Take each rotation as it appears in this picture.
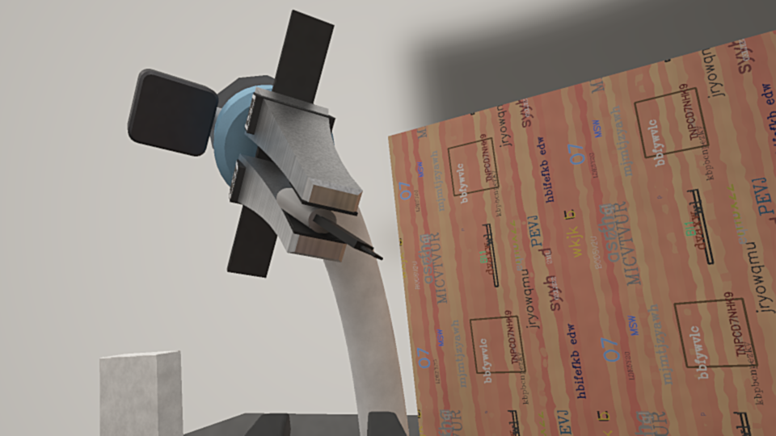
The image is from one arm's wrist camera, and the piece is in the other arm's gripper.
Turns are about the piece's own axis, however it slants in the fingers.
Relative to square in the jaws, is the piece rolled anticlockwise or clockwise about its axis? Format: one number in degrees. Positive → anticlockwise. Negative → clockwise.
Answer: -15.2
